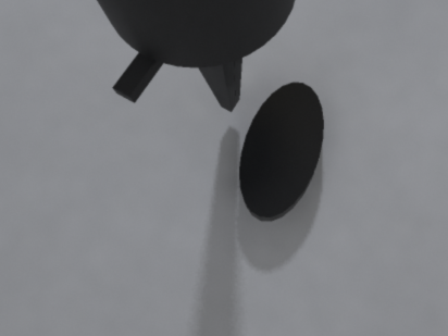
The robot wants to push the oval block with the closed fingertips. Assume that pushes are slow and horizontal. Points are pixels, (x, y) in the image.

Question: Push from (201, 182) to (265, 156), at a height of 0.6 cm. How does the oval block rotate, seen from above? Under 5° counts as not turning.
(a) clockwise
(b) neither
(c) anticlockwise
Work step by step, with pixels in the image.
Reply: In the image, it goes mostly right.
The center of mass is at (282, 150).
The push's line passes through the center of mass.
Pushing right, through the center of mass, slides it with almost no turn.
Answer: b
